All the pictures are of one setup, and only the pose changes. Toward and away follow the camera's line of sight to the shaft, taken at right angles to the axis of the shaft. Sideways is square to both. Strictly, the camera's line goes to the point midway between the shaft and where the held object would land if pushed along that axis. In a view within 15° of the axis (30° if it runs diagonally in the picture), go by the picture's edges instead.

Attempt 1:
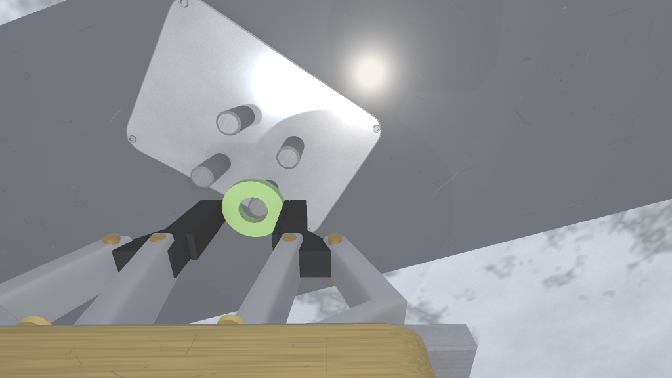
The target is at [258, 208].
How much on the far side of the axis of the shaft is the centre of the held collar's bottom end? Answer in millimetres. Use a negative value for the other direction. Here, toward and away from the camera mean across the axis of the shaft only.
-9.0
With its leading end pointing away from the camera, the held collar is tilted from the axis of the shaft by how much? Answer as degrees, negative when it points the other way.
0
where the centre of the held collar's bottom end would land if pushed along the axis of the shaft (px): [263, 192]

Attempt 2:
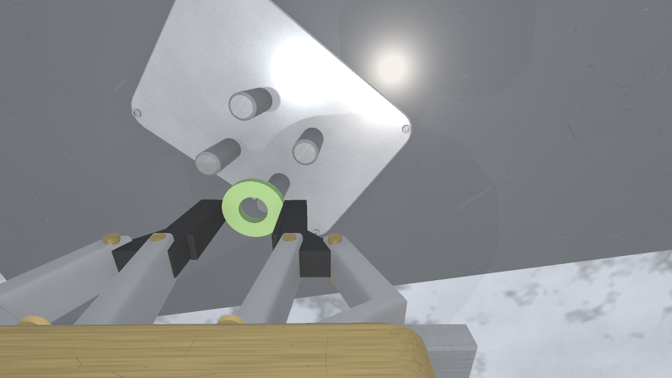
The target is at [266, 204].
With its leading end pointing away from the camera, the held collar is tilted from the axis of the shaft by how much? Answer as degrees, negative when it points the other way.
3
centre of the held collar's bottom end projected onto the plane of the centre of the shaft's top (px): [257, 203]

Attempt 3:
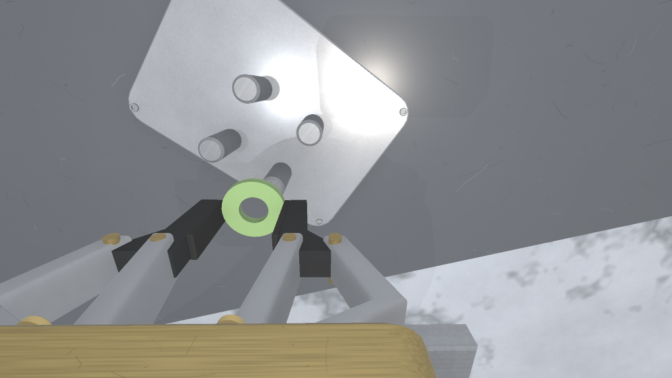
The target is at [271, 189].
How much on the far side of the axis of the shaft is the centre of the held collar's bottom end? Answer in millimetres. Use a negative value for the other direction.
9.6
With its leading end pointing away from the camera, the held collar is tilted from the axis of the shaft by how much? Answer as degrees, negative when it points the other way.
0
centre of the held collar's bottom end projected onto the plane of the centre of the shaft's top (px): [257, 202]

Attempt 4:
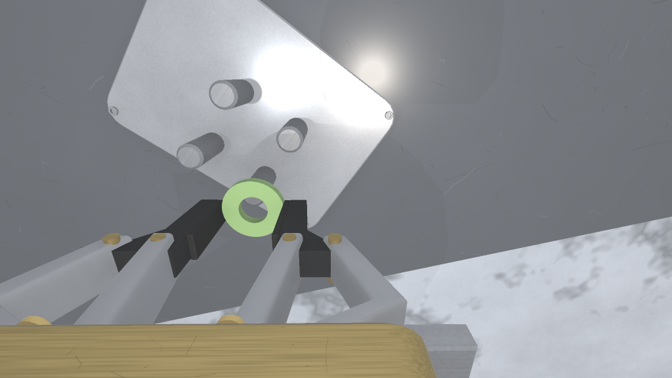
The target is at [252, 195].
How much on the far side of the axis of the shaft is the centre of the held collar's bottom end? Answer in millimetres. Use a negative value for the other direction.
3.0
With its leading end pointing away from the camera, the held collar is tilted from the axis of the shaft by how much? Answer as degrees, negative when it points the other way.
0
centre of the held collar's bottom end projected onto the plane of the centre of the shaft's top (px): [256, 204]

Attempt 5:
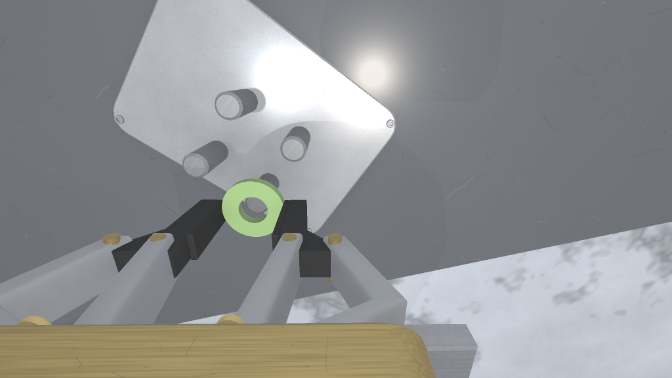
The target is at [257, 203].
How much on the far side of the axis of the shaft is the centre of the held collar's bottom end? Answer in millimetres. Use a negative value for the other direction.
0.0
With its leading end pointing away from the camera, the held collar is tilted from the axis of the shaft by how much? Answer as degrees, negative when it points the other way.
0
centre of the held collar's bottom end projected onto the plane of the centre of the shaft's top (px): [257, 203]

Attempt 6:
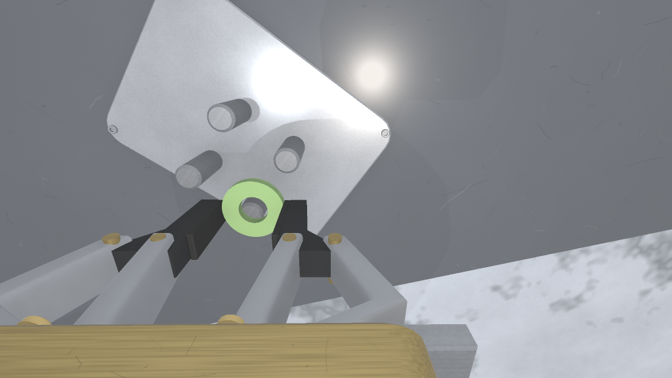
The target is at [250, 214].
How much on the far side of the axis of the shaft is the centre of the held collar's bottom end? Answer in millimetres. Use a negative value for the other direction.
-5.4
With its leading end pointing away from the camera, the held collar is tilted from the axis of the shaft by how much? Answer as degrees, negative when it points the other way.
0
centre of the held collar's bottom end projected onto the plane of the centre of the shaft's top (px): [255, 205]

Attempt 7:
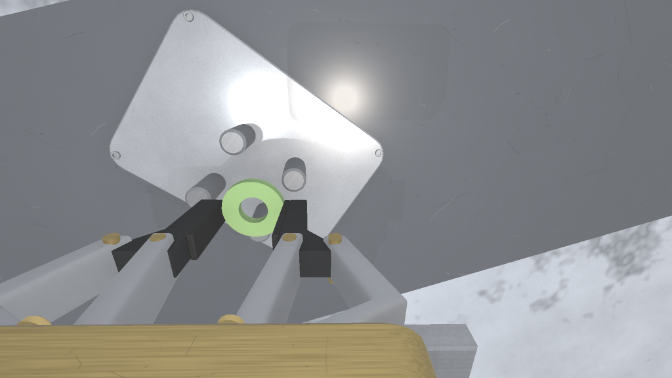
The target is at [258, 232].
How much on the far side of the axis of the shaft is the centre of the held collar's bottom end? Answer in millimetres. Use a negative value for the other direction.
-14.3
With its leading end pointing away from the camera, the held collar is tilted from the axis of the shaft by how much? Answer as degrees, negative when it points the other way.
-7
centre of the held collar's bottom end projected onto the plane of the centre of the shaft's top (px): [256, 203]

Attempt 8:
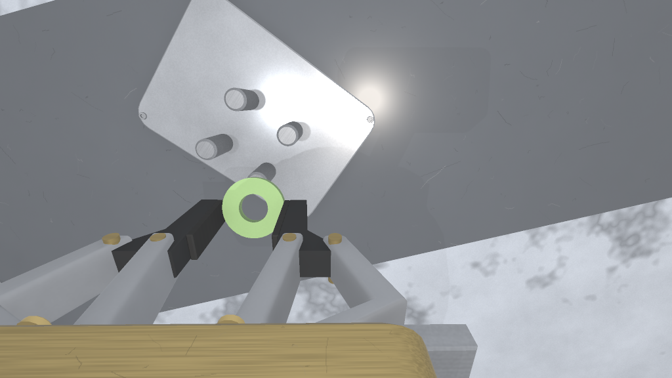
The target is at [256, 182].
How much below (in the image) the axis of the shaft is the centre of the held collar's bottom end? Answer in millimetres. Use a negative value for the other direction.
3.6
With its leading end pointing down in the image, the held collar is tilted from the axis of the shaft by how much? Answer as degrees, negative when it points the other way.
11
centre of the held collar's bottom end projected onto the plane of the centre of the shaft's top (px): [268, 188]
